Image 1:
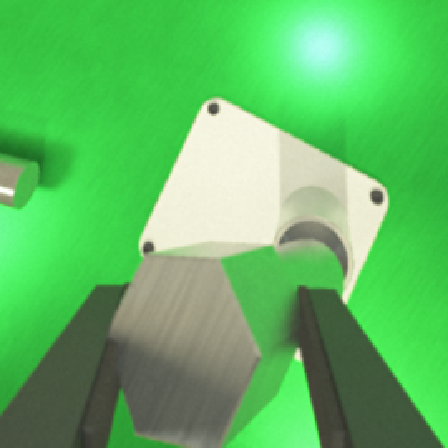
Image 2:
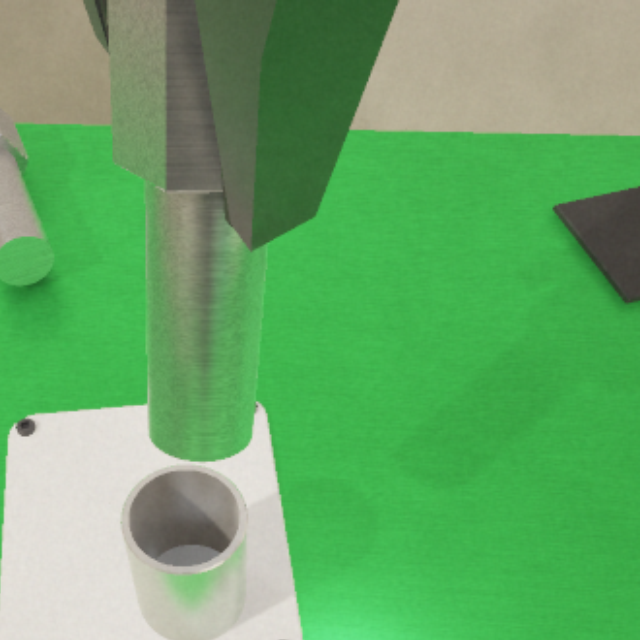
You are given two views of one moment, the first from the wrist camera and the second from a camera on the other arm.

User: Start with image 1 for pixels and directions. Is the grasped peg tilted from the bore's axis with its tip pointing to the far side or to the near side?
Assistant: far side
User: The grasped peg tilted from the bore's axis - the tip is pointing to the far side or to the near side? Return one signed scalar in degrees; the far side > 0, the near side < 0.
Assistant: 11.7
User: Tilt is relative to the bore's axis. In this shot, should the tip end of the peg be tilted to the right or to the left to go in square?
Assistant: It should be tilted to the left.
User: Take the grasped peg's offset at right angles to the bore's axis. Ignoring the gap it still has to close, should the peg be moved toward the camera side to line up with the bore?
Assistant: No
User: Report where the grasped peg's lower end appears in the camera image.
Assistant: [309, 277]
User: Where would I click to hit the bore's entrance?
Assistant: [312, 259]
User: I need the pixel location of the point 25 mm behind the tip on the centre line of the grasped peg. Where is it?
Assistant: [282, 291]
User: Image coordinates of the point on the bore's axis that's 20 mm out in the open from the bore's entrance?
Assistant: [310, 284]
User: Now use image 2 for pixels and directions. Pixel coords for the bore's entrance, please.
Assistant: [184, 516]
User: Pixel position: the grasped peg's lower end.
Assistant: [200, 430]
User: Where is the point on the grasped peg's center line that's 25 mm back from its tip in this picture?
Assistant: [204, 314]
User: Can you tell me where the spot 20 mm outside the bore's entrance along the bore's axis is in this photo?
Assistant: [179, 467]
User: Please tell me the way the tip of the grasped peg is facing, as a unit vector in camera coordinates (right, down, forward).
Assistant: [-0.01, 0.80, 0.60]
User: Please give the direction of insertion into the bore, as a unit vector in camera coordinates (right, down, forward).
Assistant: [0.05, 0.56, 0.83]
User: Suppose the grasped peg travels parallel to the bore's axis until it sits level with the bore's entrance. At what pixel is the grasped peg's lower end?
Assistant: [204, 505]
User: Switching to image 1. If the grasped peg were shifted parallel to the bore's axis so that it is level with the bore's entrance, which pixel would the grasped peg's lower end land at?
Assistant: [311, 242]
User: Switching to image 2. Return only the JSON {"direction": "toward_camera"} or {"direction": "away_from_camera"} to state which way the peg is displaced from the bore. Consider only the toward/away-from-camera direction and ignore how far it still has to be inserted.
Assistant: {"direction": "away_from_camera"}
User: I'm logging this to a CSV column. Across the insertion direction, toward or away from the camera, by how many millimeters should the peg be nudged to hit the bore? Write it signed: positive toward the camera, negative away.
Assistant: 2.3
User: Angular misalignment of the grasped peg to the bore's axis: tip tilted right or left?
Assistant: left
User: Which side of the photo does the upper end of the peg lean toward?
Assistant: The right.
